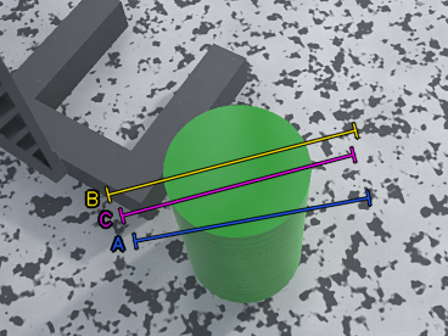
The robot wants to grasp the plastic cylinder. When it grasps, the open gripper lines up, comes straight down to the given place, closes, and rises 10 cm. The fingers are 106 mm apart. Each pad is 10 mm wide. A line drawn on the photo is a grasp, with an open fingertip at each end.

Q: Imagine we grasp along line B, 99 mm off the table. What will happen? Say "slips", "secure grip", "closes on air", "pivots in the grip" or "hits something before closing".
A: closes on air
